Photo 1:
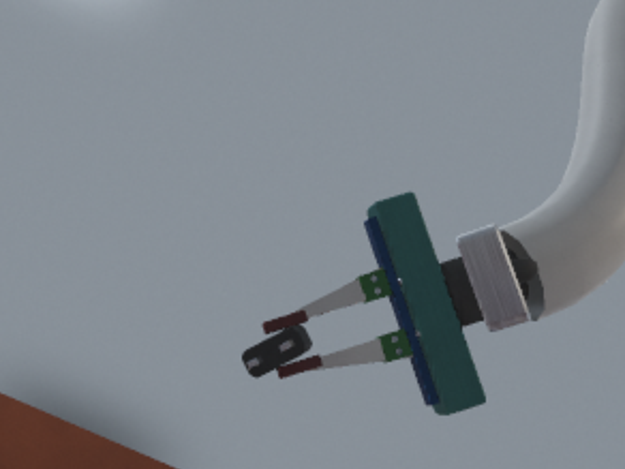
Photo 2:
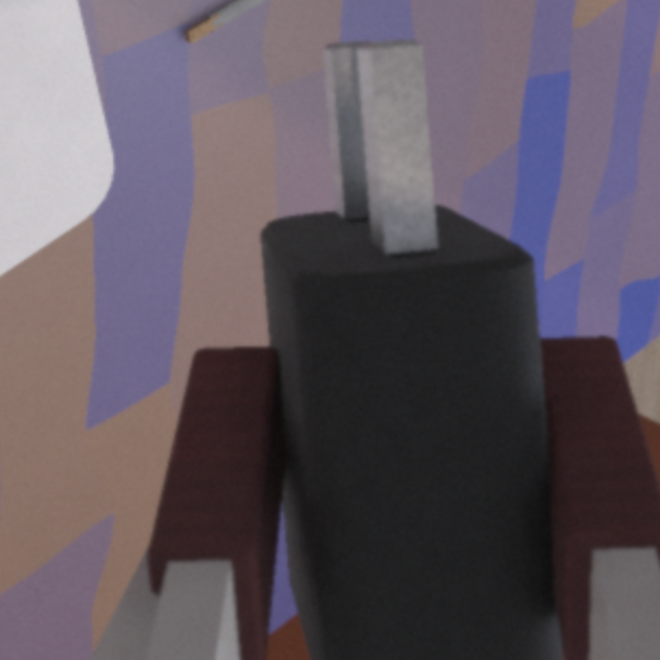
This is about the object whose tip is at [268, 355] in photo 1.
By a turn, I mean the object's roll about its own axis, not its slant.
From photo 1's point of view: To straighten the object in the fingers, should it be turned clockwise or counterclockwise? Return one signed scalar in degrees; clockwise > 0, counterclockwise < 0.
10
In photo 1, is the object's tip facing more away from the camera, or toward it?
Toward
